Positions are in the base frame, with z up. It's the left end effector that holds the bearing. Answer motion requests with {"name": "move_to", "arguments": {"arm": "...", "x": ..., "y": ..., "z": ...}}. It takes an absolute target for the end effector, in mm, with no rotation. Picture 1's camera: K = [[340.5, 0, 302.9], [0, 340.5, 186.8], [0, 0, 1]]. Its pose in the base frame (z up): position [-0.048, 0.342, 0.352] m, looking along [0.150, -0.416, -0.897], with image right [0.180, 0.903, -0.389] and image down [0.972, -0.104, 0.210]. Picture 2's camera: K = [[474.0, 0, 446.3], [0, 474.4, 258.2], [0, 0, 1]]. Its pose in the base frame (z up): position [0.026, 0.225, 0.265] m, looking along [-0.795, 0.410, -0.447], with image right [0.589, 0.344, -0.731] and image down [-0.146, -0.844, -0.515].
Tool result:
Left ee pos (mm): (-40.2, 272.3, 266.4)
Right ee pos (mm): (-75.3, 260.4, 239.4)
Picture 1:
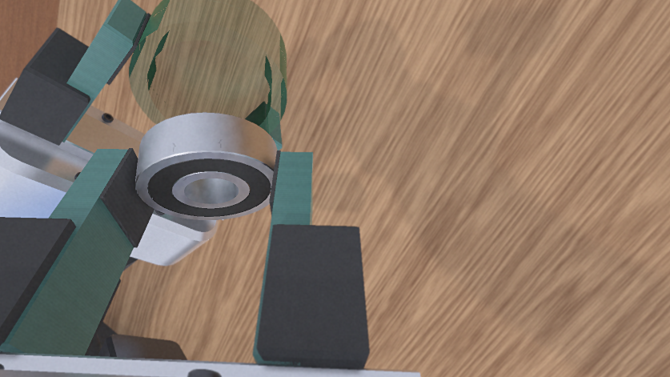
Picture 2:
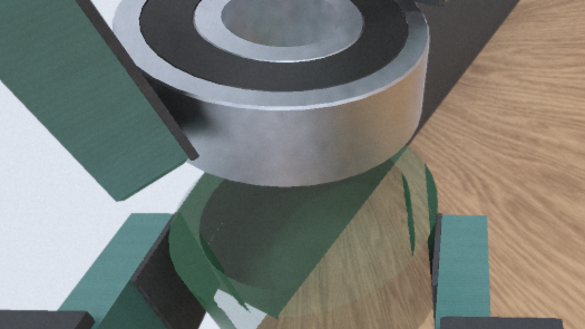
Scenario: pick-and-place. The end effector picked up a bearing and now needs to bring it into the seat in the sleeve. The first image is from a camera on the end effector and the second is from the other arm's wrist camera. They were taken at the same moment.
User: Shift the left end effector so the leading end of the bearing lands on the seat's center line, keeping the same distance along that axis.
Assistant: {"name": "move_to", "arguments": {"arm": "left", "x": -43.2, "y": 271.3, "z": 269.7}}
